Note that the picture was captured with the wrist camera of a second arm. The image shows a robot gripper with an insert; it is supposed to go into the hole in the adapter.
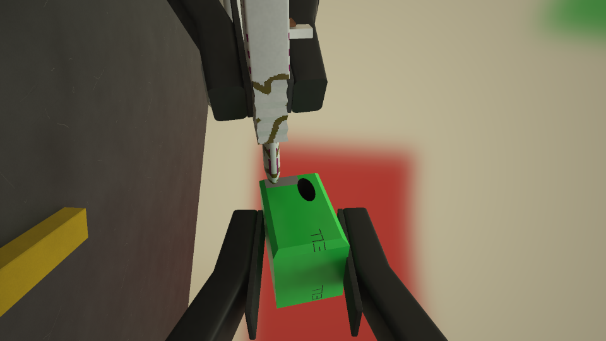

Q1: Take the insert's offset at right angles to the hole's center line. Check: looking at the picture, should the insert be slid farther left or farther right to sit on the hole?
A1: Farther right
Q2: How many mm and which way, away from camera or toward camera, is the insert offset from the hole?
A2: 0.8 mm toward the camera.
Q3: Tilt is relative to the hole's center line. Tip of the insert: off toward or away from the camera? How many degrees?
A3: Away, 2°
